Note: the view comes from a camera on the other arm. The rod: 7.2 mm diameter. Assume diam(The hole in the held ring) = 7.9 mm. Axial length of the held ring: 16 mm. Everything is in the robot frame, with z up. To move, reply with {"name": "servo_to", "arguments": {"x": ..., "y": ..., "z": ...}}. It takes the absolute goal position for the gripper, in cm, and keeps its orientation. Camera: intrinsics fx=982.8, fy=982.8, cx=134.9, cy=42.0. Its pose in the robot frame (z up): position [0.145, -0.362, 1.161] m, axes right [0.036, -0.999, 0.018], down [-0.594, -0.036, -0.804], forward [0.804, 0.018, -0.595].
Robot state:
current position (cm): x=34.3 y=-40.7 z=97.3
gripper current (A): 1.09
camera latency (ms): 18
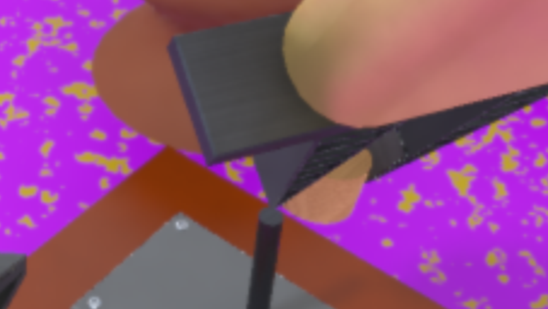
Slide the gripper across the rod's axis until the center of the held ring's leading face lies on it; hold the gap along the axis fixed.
{"name": "servo_to", "arguments": {"x": 34.5, "y": -39.7, "z": 97.3}}
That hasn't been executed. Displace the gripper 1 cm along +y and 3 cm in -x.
{"name": "servo_to", "arguments": {"x": 31.3, "y": -39.7, "z": 97.3}}
